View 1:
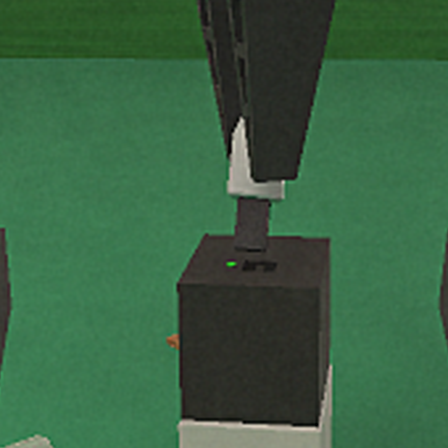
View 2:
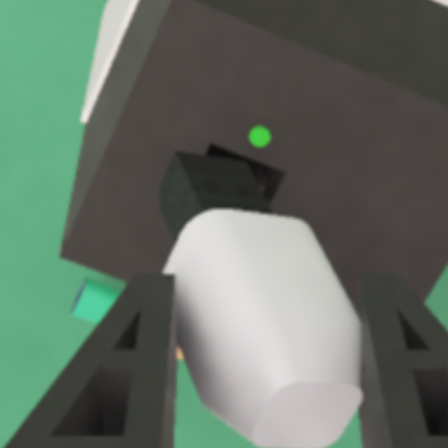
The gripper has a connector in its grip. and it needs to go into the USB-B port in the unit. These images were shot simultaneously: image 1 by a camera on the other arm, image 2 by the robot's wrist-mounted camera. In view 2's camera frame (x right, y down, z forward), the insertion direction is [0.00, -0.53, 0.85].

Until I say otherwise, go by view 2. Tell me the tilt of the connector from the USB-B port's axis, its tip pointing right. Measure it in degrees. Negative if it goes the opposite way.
-18
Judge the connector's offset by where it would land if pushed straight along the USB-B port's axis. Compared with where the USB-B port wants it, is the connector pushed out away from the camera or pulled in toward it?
Pulled in
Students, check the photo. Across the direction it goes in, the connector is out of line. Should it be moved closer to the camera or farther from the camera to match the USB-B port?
Farther
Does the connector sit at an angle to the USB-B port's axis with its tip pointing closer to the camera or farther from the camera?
Closer
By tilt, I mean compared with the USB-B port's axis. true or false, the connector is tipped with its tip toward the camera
true
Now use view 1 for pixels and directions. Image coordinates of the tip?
(250,250)
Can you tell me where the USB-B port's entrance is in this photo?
(259,266)
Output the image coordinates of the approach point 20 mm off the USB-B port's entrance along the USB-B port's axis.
(259,184)
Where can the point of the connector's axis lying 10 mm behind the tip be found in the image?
(254,207)
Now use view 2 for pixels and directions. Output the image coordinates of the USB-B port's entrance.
(233,188)
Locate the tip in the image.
(196,183)
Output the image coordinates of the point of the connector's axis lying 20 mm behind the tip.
(260,317)
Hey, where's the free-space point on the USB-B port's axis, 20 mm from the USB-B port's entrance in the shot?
(233,289)
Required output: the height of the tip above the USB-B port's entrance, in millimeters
5.4
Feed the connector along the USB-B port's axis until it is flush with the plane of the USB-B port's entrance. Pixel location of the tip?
(198,159)
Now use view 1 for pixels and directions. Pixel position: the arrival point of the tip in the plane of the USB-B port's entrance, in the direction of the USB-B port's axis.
(250,272)
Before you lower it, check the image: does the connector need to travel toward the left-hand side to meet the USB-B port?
No
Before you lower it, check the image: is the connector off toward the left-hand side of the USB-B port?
Yes
